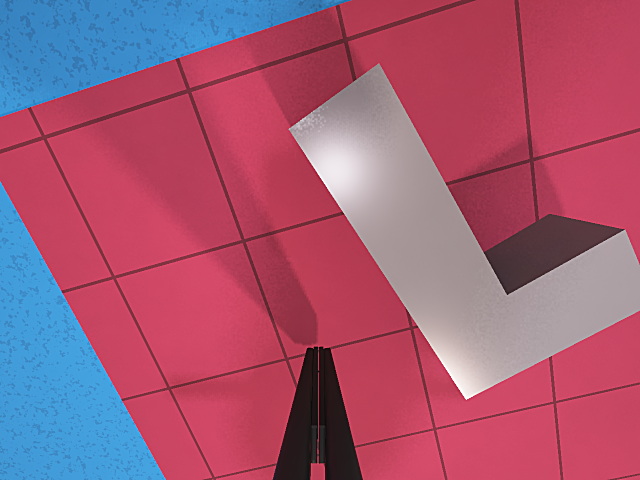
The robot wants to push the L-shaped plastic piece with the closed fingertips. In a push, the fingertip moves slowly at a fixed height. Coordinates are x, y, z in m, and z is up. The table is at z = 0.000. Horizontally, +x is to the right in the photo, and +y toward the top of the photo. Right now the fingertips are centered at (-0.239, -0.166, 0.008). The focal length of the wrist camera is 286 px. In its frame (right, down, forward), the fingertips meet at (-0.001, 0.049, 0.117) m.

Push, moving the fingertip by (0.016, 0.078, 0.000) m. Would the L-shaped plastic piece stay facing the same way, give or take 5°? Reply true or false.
false
